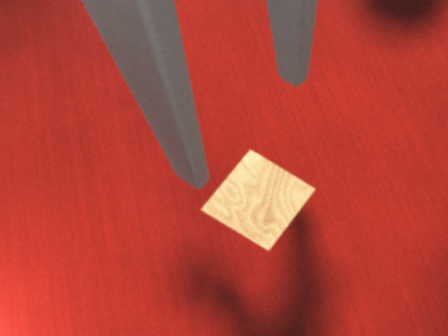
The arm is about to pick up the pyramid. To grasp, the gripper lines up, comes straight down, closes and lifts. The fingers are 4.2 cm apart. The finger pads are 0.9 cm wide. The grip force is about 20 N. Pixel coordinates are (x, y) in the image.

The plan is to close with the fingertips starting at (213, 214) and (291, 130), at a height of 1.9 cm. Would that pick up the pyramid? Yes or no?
Yes
